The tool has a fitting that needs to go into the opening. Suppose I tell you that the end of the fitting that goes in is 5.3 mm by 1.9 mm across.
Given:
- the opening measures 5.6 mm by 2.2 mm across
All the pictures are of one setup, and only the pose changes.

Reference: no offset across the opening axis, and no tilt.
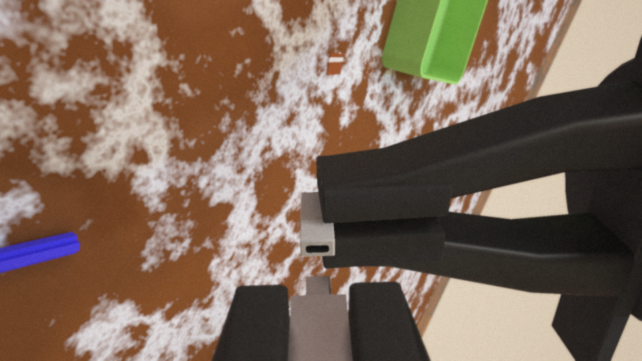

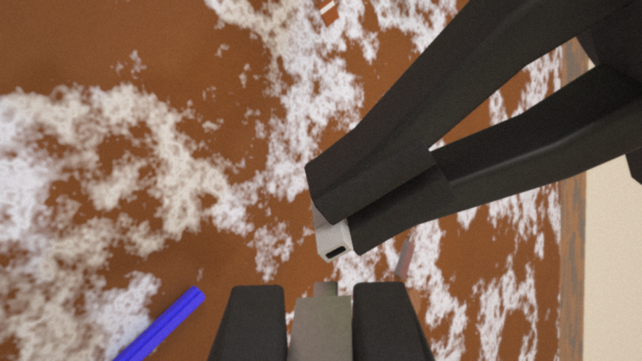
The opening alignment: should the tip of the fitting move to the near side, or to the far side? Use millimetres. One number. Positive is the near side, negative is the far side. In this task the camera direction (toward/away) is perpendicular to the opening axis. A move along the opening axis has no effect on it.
-7.6
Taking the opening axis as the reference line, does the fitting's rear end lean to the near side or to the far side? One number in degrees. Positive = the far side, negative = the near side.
-14
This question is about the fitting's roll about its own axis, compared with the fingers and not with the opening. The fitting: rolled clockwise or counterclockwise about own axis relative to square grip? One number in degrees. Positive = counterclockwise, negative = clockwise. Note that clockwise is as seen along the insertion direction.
+4
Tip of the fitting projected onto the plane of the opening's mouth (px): (319, 232)
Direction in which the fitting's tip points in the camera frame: [0.05, -0.39, 0.92]
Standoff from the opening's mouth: 17.0 mm

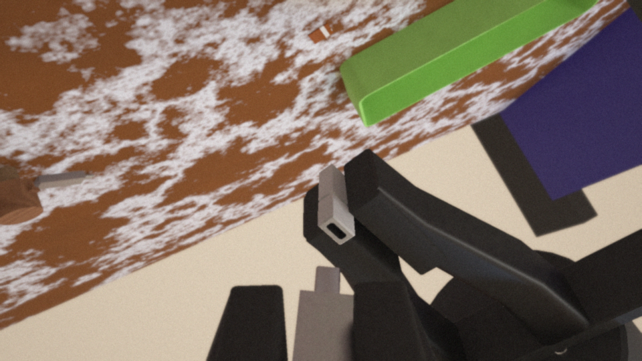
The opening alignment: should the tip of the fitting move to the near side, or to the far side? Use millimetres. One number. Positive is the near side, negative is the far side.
+0.7
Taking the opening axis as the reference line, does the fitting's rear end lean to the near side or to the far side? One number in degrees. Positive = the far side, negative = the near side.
+7
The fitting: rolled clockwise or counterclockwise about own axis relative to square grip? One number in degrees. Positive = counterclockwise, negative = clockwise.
-5
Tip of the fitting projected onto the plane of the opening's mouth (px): (328, 233)
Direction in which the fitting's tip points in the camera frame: [0.06, -0.66, 0.75]
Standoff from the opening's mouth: 11.8 mm

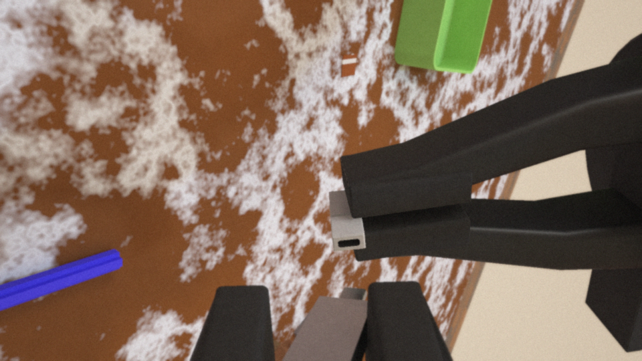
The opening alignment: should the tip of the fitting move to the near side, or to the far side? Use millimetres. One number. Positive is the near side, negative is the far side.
-0.1
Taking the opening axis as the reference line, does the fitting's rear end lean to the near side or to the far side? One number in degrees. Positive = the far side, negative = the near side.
-14
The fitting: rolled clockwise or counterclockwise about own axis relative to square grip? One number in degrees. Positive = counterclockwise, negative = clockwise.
+3
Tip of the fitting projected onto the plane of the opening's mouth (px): (349, 242)
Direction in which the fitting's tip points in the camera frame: [0.29, -0.28, 0.91]
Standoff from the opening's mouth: 17.9 mm

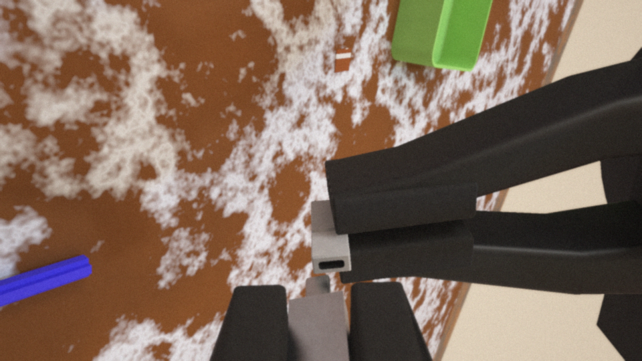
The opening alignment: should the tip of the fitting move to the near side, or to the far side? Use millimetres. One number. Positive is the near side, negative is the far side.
+3.8
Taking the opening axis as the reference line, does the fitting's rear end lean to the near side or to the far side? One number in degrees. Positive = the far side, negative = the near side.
0
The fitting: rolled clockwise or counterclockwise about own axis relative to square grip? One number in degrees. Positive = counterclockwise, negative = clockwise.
+10
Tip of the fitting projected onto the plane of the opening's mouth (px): (317, 278)
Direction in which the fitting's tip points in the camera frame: [-0.02, -0.49, 0.87]
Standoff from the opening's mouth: 0.1 mm

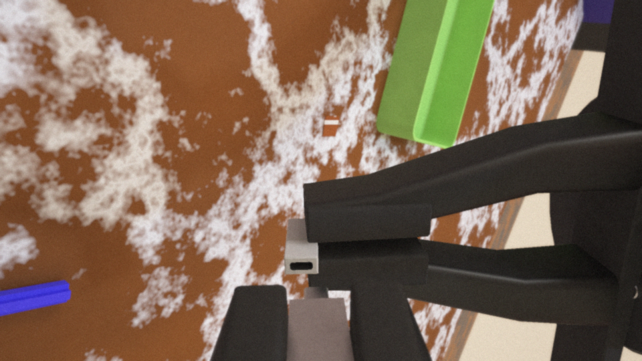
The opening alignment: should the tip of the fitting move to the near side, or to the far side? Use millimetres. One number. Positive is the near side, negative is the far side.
-0.3
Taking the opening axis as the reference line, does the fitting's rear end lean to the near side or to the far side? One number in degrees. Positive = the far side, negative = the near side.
-2
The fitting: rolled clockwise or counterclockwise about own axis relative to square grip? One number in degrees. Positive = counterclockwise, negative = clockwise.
0
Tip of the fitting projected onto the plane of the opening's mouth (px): (315, 265)
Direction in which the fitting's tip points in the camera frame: [-0.04, -0.30, 0.95]
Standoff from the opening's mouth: 11.1 mm

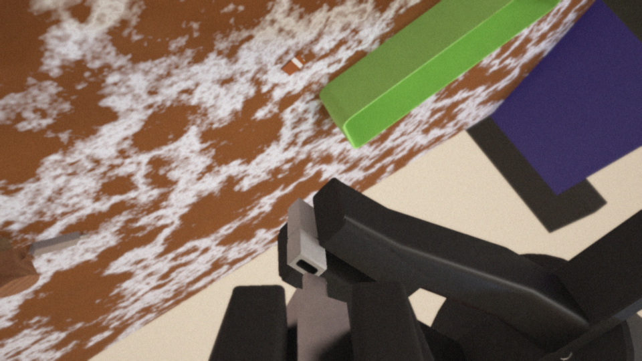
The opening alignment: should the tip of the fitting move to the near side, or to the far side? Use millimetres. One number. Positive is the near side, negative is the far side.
-1.6
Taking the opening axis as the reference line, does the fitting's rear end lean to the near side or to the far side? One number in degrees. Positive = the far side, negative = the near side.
0
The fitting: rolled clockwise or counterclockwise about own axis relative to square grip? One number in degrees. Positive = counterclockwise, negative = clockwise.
-26
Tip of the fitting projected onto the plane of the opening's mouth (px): (313, 261)
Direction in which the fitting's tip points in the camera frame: [-0.05, -0.51, 0.86]
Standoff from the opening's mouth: 5.5 mm
